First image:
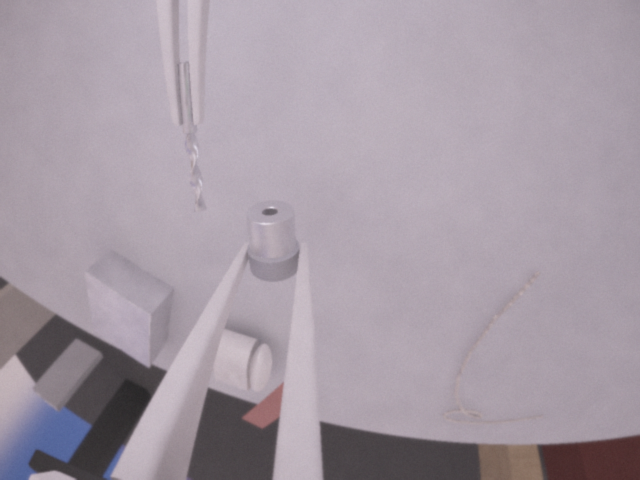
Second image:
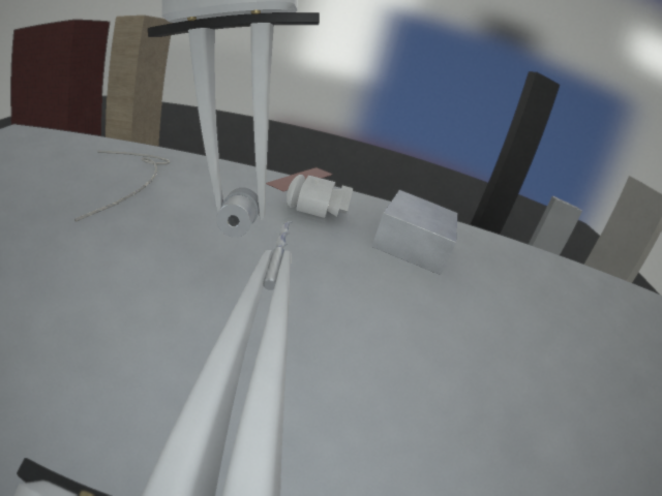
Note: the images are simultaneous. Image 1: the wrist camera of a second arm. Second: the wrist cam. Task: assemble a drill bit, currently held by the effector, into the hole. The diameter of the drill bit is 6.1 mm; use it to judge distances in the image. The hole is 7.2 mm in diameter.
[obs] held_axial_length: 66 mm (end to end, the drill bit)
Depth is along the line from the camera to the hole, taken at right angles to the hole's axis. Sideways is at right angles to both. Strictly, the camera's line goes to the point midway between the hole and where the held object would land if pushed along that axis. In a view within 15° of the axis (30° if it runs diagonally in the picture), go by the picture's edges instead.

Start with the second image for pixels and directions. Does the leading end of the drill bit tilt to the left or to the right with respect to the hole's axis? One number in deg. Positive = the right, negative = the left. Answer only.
2

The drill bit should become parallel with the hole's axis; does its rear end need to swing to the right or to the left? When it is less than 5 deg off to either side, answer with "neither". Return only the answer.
neither

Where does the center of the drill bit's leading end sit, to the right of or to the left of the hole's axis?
Right

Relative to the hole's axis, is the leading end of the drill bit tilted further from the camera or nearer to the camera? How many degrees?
Nearer, 1 deg
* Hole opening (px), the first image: (269, 211)
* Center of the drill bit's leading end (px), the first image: (200, 210)
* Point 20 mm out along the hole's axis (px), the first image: (266, 168)
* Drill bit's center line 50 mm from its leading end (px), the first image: (187, 101)
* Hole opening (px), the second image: (233, 221)
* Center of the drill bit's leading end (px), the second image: (287, 223)
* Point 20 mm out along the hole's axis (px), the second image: (225, 234)
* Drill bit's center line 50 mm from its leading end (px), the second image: (275, 265)
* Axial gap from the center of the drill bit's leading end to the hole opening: 0 mm
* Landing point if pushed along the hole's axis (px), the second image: (287, 223)
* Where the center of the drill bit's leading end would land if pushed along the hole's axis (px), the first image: (200, 210)
